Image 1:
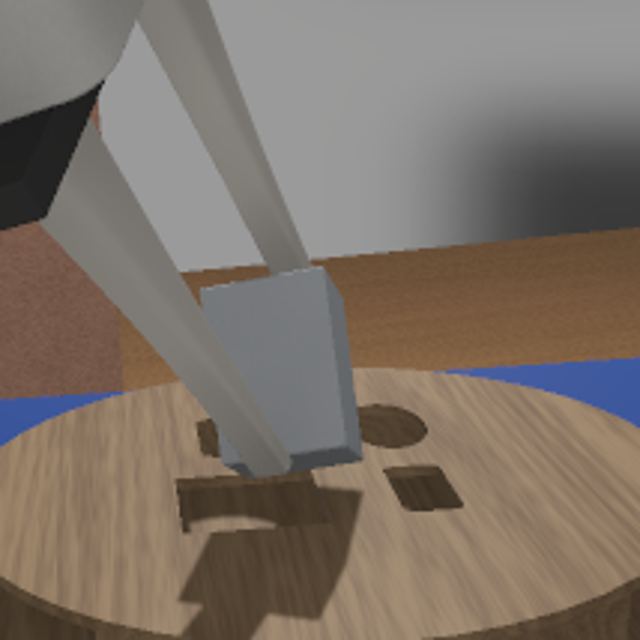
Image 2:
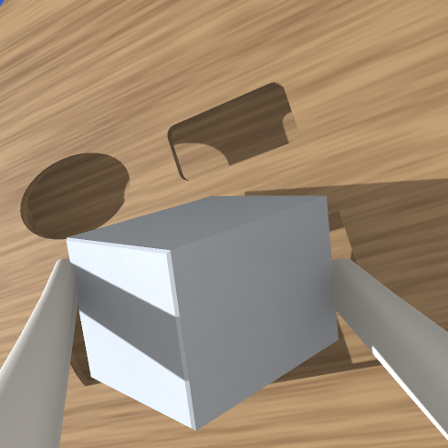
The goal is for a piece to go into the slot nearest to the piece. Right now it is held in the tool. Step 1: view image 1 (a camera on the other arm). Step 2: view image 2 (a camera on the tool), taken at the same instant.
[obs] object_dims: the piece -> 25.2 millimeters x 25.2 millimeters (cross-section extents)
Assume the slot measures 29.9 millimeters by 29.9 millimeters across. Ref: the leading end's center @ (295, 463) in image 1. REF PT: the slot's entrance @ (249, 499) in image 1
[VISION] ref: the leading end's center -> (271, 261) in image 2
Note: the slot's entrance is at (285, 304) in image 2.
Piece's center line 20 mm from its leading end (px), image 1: (283, 367)
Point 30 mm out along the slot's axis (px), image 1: (243, 359)
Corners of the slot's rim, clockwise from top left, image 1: (175, 479), (310, 469), (331, 522), (182, 534)
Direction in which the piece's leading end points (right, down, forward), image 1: [0.13, 0.99, -0.01]
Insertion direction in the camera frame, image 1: [0.03, 0.88, 0.47]
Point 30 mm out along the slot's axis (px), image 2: (255, 341)
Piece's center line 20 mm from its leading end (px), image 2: (196, 293)
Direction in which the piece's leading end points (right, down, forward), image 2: [0.80, -0.24, 0.56]
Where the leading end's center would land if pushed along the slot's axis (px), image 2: (277, 257)
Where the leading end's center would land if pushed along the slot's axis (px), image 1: (296, 499)
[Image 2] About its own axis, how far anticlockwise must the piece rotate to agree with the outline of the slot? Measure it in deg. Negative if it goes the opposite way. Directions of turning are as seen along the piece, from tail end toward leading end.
16
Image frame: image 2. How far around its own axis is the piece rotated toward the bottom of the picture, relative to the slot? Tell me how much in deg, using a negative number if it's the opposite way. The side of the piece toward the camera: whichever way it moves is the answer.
16
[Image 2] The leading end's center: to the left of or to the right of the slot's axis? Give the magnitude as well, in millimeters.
1.7 mm left
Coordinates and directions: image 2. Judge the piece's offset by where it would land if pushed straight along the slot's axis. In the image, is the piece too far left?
Yes
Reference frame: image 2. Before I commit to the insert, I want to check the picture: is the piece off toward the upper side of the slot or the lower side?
It's off toward the upper side in the picture.
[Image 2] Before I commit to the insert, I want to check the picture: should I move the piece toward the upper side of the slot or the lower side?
Move it toward the lower side in the picture.
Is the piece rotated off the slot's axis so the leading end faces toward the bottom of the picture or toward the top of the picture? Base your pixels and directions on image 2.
Up
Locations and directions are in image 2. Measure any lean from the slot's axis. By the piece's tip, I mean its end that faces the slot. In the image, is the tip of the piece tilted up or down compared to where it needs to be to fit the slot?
up
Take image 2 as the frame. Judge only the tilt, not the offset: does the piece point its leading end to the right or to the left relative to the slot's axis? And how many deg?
27° right
